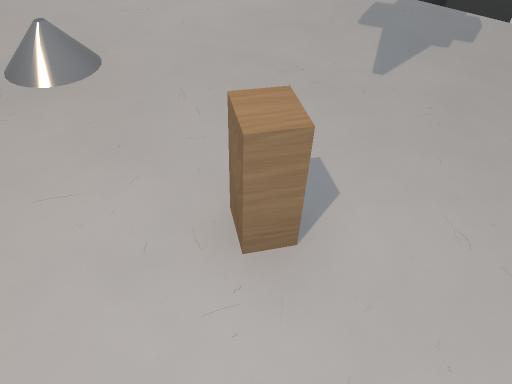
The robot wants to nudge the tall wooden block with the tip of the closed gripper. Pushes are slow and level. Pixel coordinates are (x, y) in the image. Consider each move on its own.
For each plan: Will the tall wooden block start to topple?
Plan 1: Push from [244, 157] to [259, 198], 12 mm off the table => No.
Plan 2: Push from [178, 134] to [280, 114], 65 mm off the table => Yes.
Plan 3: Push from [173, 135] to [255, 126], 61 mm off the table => Yes.
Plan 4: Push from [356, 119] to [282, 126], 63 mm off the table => Yes.
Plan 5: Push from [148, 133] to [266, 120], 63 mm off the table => Yes.
